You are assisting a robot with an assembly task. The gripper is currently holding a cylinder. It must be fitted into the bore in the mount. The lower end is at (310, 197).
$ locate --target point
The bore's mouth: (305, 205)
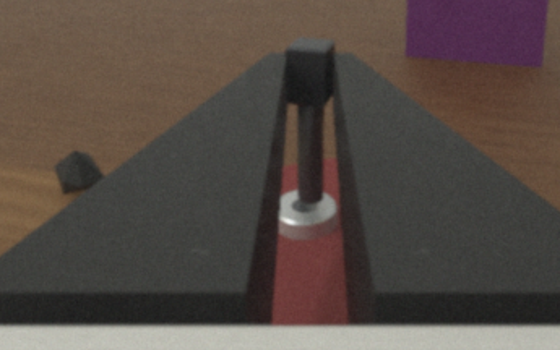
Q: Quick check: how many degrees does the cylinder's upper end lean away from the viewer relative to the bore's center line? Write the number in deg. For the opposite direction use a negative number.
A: 2
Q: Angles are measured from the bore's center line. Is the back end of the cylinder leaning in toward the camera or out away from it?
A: away
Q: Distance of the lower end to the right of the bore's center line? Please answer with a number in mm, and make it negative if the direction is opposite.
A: 1.2
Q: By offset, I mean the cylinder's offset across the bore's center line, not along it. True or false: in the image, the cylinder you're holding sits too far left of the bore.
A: False
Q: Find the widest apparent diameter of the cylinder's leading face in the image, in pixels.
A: 26 px
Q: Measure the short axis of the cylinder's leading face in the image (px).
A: 13 px
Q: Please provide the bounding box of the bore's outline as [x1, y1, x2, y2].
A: [291, 197, 318, 212]
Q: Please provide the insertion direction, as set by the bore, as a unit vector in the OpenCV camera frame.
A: [0.03, 0.94, 0.34]
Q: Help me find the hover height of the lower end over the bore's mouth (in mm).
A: 2.0 mm
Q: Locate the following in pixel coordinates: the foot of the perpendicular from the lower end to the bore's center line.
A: (304, 196)
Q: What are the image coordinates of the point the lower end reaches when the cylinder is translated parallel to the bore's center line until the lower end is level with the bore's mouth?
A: (310, 205)
